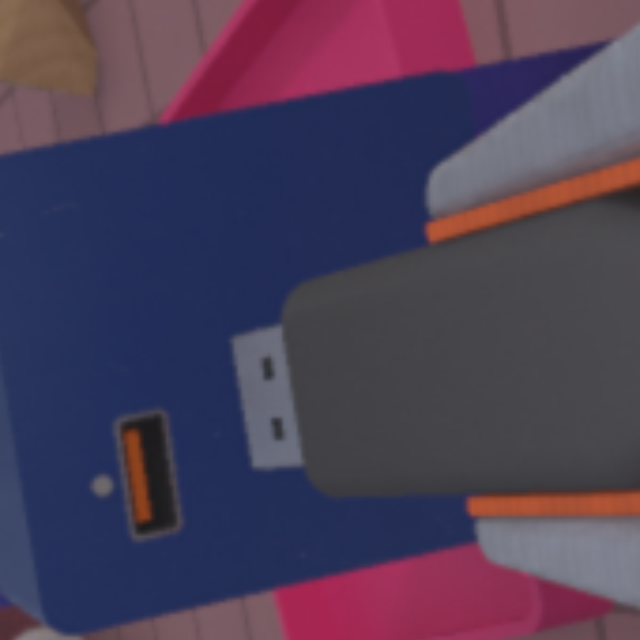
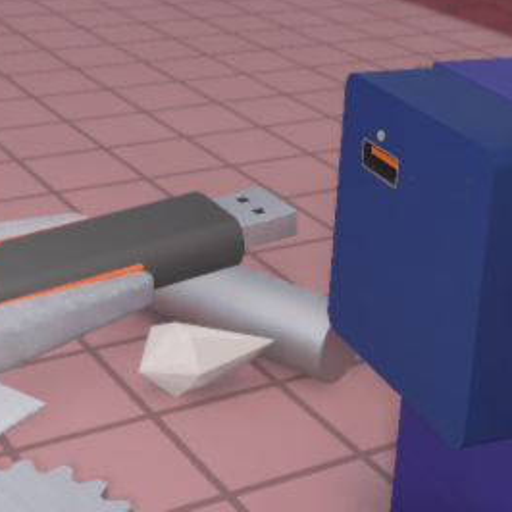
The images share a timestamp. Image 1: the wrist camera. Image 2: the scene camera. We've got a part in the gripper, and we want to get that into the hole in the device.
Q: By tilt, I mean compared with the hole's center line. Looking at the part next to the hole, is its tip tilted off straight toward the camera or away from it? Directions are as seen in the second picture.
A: Its tip is tilted off away from the camera.
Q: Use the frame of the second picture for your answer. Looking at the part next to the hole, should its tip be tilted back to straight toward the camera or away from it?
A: Its tip should be tilted back toward the camera.
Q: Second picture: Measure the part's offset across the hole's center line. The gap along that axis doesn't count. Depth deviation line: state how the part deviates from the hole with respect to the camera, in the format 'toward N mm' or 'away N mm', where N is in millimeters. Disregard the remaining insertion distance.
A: toward 7.2 mm
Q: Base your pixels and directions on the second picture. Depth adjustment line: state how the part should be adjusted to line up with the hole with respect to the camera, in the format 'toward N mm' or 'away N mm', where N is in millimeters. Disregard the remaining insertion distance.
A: away 7.2 mm
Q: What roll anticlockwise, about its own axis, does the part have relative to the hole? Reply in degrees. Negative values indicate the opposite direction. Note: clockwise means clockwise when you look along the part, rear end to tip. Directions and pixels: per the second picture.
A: -1.1
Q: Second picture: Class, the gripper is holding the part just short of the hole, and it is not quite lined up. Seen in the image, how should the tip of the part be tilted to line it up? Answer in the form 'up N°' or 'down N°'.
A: down 8.0°
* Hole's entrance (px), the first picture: (148, 475)
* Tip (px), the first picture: (263, 399)
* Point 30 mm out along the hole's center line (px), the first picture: (268, 515)
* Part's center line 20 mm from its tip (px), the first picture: (390, 379)
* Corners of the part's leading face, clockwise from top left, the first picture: (230, 336), (275, 328), (296, 460), (252, 469)
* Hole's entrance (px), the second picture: (379, 162)
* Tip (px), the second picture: (279, 209)
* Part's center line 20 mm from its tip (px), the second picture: (176, 238)
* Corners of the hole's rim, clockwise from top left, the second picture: (364, 139), (397, 161), (395, 186), (362, 163)
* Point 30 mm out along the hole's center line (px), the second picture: (230, 176)
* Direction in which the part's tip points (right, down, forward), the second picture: [0.87, -0.17, 0.46]
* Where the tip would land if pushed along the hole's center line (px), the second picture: (403, 196)
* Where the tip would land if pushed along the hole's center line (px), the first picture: (165, 382)
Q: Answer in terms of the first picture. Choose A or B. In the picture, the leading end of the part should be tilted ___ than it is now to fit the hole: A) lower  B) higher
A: B
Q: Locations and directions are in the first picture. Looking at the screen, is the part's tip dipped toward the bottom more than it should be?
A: Yes
